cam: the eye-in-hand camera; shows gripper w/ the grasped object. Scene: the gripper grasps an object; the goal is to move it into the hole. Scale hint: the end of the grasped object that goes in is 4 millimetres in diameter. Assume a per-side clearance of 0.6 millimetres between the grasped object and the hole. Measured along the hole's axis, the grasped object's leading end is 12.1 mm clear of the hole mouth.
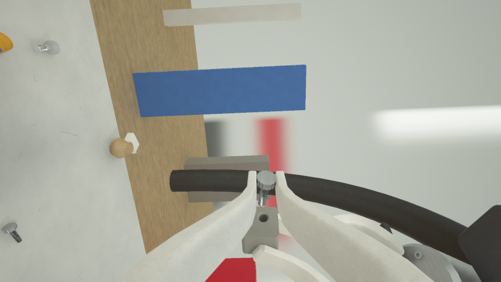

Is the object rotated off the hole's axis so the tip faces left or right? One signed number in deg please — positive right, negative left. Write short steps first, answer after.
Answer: Tip at (261, 203)
10 mm back along its center line: (264, 190)
If it were straight, that would be at (261, 190)
The difference has a component of 2.5 px right
At about 2.09 px/mm, that's 2.5 / 2.09 = 1.2 mm
Its tail end leans asin(1.2 / 10) = 7° that way, so its tip points left
So: -7
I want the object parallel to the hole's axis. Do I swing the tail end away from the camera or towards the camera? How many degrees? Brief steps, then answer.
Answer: Tip at (261, 203)
10 mm back along its center line: (264, 190)
If it were straight, that would be at (261, 190)
The difference has a component of 0.3 px away from the camera
At about 1.59 px/mm, that's 0.3 / 1.59 = 0.2 mm
Its tail end leans asin(0.2 / 10) = 1° that way, so its tip points towards the camera
So: 1 deg towards
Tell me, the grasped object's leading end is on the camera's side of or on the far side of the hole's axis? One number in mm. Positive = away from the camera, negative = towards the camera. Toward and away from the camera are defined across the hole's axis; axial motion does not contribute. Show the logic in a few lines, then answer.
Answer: Tip at (261, 203), hole at (263, 217)
Gap along the axis ≈ 12.1 mm
Pushed straight in, it lands at (261, 218)
Its miss has a component of 1.4 px towards the camera
Scale that way ≈ 1.59 px/mm
Offset = 1.4 / 1.59 = 0.9 mm
So: -0.9
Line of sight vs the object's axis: 40 deg
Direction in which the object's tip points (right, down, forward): [-0.10, 0.80, 0.59]
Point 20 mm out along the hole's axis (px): (263, 192)
